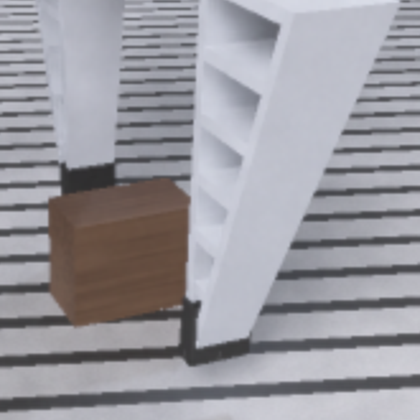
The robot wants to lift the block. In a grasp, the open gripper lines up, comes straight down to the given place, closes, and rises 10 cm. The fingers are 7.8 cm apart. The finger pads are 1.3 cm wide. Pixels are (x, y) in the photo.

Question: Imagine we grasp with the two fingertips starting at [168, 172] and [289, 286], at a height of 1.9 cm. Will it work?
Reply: No
